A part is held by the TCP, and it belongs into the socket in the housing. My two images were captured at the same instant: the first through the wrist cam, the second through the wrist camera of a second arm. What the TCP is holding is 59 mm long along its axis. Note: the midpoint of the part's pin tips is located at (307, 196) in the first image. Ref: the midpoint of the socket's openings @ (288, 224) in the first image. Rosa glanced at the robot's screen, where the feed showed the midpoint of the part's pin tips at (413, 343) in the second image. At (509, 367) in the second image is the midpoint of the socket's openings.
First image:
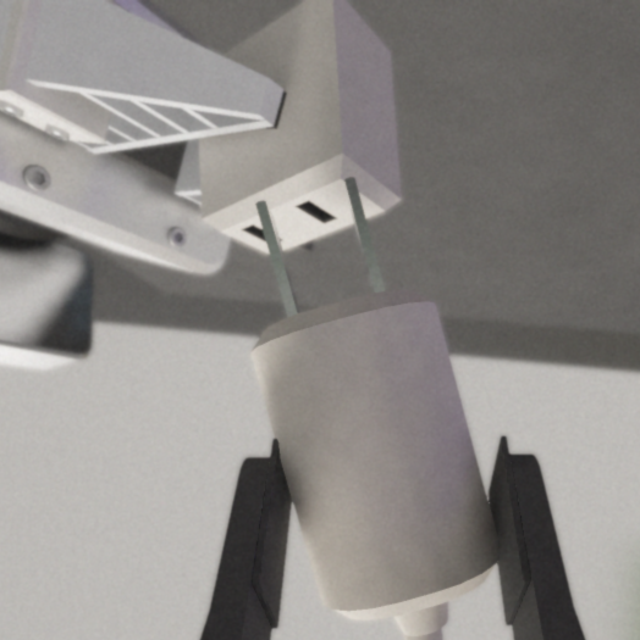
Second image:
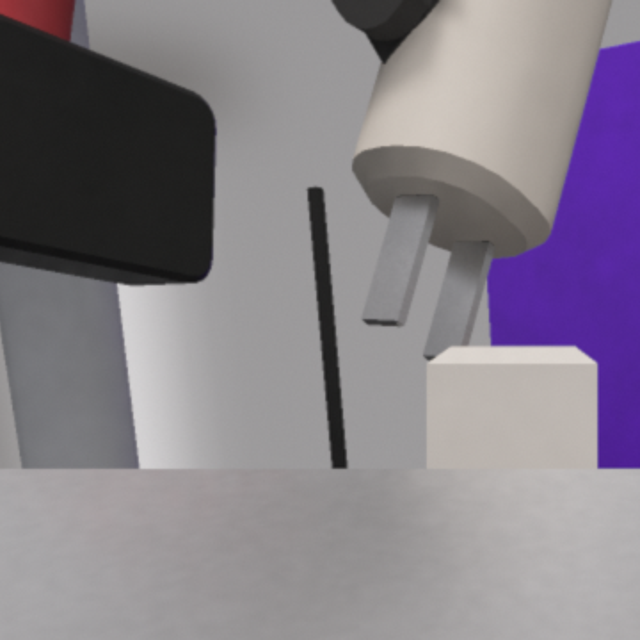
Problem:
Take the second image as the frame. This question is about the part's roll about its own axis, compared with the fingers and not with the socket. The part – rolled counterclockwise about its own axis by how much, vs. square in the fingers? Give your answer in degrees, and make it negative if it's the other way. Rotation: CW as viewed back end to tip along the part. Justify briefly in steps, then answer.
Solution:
Across its tip, its midline runs from (396, 342) to (431, 344)
Square in the fingers, that would run from (395, 342) to (432, 345)
So it's rolled about 2° clockwise
Answer: -2
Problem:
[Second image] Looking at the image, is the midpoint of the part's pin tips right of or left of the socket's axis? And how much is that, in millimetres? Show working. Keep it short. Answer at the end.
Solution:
Tip at (413, 343), socket at (509, 367)
Gap along the axis ≈ 6.0 mm
Pushed straight in, it lands at (413, 388)
Its miss has a component of 95.8 px left
Scale that way ≈ 8.1 px/mm
Offset = 95.8 / 8.1 = 11.8 mm
Answer: 11.8 mm left
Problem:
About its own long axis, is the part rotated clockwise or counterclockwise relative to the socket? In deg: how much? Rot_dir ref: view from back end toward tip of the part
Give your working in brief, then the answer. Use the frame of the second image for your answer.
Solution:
Across its tip, its midline runs from (396, 342) to (431, 344)
Matched to the socket, that would run from (390, 337) to (436, 349)
So it's rolled about 32° clockwise
Answer: 32 degrees clockwise
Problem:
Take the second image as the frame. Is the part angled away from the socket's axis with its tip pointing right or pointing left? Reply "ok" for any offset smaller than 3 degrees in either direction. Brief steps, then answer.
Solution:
Tip at (413, 343)
30 mm back along its center line: (471, 134)
If it were straight, that would be at (414, 119)
The difference has a component of 57.2 px right
At about 7.49 px/mm, that's 57.2 / 7.49 = 7.6 mm
Its back end leans asin(7.6 / 30) = 15° that way, so its tip points left
Answer: Left
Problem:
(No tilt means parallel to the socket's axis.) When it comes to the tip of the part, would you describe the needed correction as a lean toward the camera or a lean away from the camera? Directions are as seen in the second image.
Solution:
Away
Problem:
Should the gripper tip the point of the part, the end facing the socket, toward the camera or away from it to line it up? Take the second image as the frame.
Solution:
Away from it
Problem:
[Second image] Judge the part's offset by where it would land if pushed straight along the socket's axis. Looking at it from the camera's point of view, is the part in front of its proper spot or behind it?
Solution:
behind
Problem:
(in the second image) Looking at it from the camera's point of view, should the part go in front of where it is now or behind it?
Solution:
front
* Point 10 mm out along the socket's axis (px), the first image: (291, 278)
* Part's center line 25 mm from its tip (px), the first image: (353, 365)
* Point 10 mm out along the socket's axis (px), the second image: (509, 281)
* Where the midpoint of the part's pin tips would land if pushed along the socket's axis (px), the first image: (304, 157)
